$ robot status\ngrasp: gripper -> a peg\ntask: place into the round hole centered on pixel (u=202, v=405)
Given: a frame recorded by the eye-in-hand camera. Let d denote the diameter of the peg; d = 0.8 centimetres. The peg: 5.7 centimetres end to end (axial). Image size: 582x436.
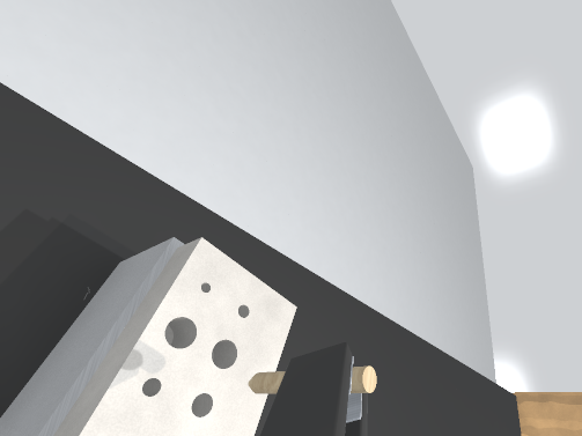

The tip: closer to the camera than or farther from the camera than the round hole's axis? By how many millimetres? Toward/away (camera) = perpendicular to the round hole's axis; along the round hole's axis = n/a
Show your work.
Tip at (251, 383), round hole at (202, 405)
Gap along the axis ≈ 42.2 mm
Pushed straight in, it lands at (192, 385)
Its miss has a component of 13.6 px closer to the camera
Scale that way ≈ 2.04 px/mm
Offset = 13.6 / 2.04 = 6.7 mm
Answer: Closer, 6.7 mm

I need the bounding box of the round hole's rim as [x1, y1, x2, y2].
[191, 393, 212, 417]

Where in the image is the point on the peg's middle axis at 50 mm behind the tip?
(351, 379)

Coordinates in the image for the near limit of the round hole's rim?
(191, 405)

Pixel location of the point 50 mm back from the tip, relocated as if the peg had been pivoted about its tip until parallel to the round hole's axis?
(351, 379)
